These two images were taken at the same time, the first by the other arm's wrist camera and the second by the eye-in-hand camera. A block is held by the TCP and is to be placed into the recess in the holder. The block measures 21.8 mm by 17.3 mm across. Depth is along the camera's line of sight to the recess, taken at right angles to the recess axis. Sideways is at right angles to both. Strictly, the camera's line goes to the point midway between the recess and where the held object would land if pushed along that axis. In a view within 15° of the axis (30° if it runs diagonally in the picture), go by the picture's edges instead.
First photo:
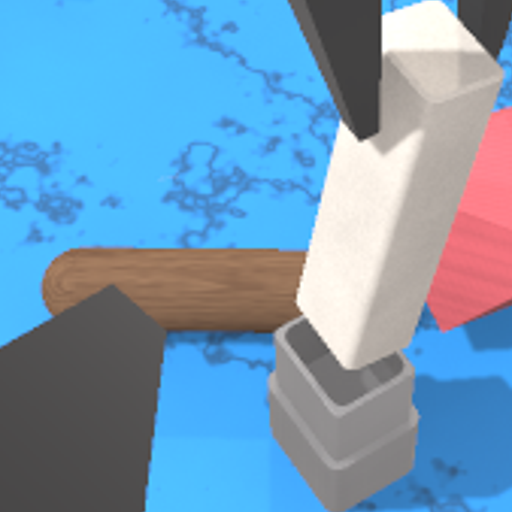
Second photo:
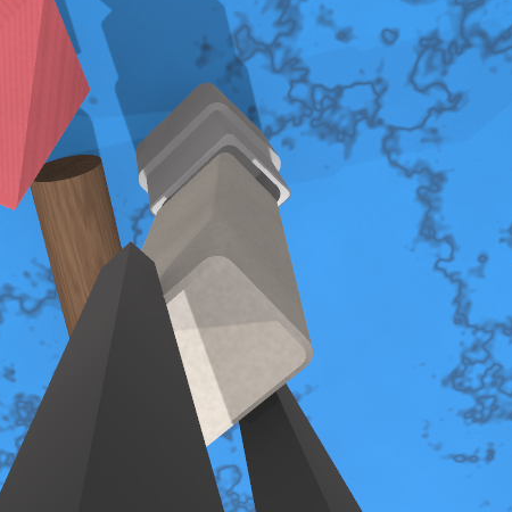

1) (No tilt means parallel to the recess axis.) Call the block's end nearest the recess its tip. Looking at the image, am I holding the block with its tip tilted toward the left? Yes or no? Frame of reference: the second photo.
No

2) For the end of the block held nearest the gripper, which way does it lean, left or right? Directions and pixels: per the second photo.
left

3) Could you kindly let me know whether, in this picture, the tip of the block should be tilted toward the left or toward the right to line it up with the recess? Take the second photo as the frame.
The tip should be tilted toward the left.

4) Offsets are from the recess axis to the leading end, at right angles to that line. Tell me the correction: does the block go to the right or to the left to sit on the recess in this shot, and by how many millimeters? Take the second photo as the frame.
To the right, 1.5 millimeters

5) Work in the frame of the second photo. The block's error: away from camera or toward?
Toward the camera.

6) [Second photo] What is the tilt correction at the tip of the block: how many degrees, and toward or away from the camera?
10° toward the camera
